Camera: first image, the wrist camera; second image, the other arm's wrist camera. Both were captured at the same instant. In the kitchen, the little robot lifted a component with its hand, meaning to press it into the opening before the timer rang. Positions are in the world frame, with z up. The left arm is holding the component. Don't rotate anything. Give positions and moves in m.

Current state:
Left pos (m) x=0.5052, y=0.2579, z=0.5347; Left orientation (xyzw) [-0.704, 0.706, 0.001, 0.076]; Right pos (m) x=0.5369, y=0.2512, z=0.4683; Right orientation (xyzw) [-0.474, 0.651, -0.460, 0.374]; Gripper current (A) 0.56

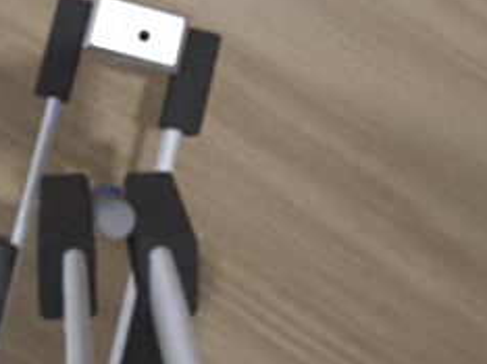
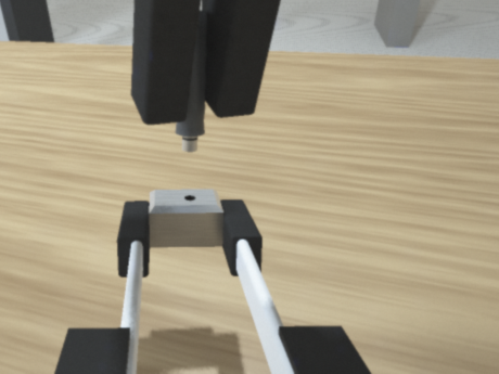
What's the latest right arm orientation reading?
[-0.474, 0.651, -0.460, 0.374]
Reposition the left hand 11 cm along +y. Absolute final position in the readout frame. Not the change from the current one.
x=0.5052, y=0.3679, z=0.5347
